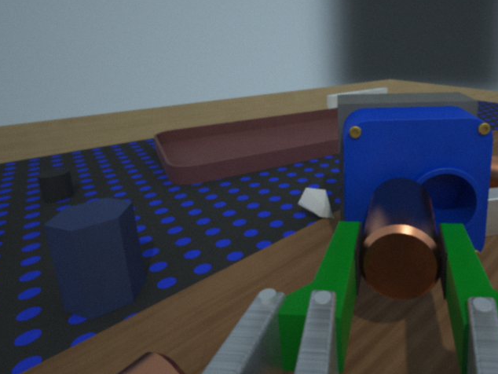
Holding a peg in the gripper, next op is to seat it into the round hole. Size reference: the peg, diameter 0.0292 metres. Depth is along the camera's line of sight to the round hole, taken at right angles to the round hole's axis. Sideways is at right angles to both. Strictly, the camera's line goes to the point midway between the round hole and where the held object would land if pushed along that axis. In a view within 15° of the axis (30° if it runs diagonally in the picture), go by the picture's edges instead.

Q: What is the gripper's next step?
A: Tilt the peg's tail end 8.1° right and 6.5° away from the camera, pivoting on its tip. Move the peg 19 mm right and 11 mm away from the camera. Then slide it straight in.

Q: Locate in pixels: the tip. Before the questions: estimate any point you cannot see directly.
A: (400, 205)

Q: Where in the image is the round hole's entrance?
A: (444, 204)

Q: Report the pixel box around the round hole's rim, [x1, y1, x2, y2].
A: [411, 173, 476, 234]

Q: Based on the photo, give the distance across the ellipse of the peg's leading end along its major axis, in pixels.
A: 53 px

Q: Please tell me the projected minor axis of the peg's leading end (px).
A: 48 px

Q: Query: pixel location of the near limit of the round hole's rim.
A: (430, 177)

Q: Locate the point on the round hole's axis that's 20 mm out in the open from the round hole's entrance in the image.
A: (457, 224)

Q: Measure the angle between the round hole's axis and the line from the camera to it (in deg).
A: 30.3°

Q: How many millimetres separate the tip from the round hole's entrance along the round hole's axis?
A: 2 mm

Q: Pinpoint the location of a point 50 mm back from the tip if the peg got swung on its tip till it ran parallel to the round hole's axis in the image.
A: (425, 268)

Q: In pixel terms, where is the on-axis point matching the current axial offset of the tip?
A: (445, 206)

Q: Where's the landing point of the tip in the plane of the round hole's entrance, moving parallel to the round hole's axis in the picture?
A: (399, 202)
